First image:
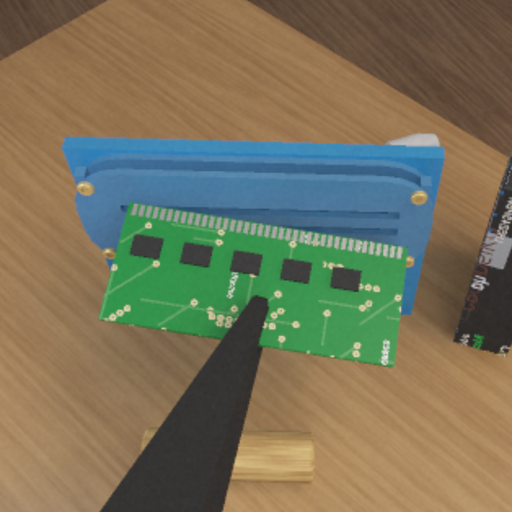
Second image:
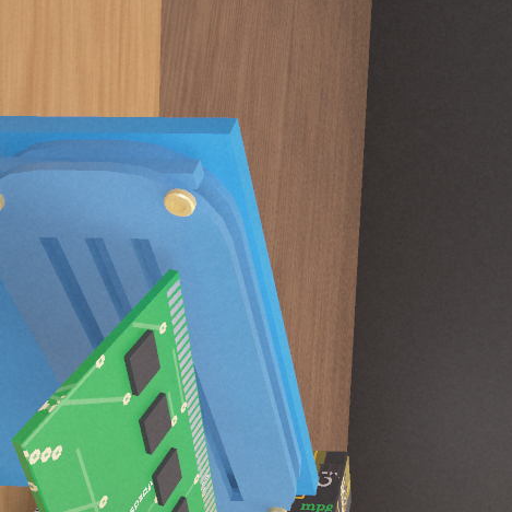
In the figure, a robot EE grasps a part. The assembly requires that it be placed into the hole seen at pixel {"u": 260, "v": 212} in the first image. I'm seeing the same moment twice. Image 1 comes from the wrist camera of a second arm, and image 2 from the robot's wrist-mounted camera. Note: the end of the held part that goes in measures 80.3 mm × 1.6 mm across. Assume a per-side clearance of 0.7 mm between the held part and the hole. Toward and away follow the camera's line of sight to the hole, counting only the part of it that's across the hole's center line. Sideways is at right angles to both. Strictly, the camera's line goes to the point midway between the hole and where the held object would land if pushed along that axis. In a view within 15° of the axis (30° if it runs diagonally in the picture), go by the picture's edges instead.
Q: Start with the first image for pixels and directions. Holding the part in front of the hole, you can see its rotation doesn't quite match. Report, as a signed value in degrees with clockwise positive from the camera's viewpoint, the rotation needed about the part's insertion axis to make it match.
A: -4.4 degrees
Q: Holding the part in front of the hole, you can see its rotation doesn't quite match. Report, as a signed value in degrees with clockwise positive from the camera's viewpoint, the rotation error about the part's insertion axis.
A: +4.4 degrees
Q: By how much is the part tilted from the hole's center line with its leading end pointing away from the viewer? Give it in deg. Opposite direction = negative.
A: -12.8
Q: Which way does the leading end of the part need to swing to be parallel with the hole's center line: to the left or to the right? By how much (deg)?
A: left, 5.4 degrees
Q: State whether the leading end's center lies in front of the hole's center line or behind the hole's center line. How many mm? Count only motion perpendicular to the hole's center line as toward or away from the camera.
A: in front, 2 mm
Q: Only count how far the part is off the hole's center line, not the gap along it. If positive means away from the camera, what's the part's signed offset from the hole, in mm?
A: -2 mm
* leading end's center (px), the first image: (269, 225)
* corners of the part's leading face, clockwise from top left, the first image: (136, 202), (402, 246), (401, 248), (136, 205)
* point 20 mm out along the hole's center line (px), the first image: (255, 267)
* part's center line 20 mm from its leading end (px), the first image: (256, 289)
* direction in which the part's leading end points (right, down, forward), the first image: [0.15, -0.93, 0.35]
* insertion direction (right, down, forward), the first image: [0.03, -0.84, 0.54]
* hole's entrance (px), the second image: (197, 394)
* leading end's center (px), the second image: (201, 432)
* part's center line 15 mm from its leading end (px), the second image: (157, 498)
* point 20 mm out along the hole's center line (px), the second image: (163, 488)
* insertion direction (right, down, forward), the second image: [0.04, -0.64, 0.76]
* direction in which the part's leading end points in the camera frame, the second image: [0.25, -0.53, 0.81]
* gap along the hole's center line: 7 mm
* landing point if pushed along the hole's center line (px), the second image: (211, 403)
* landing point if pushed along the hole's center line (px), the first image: (270, 207)
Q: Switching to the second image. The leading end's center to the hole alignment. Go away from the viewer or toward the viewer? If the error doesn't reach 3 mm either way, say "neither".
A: neither
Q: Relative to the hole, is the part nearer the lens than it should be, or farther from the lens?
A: Farther
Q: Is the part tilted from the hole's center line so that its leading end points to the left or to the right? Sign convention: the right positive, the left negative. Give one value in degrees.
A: 13.8
